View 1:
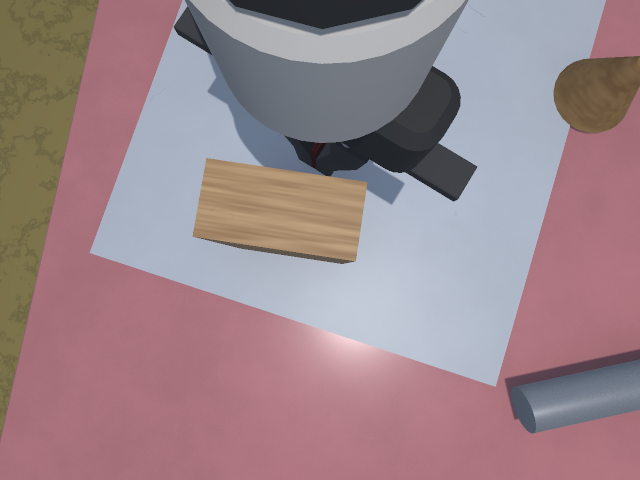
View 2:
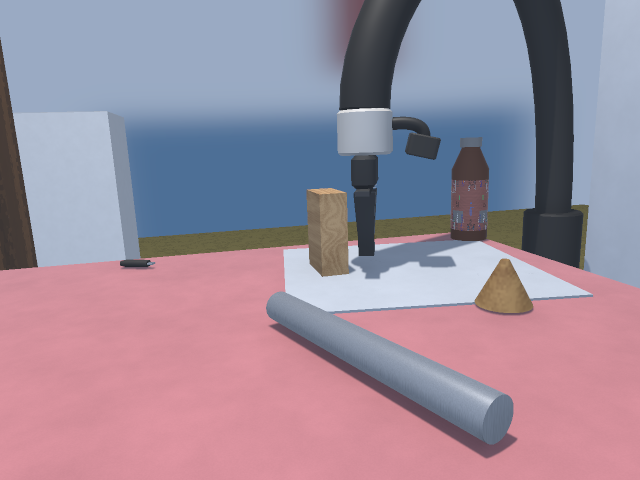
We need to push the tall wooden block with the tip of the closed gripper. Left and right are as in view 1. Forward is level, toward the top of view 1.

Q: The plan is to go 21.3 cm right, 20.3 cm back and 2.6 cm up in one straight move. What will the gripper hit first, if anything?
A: The tall wooden block
